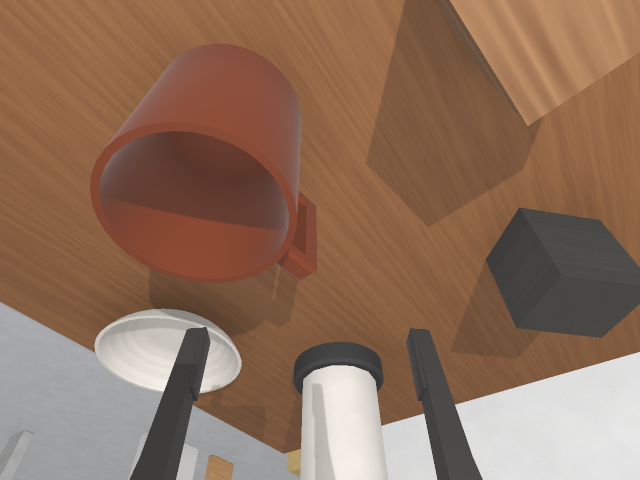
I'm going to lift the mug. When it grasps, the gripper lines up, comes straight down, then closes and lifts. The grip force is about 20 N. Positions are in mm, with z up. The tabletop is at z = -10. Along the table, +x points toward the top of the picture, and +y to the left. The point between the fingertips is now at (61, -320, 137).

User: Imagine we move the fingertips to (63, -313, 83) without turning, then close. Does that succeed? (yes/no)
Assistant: no

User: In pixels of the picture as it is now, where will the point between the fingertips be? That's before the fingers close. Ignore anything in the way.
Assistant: (293, 221)

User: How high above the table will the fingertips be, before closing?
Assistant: 93 mm

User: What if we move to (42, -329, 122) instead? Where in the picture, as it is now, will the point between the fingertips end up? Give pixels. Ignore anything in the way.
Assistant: (333, 330)

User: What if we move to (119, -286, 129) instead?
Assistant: (163, 165)
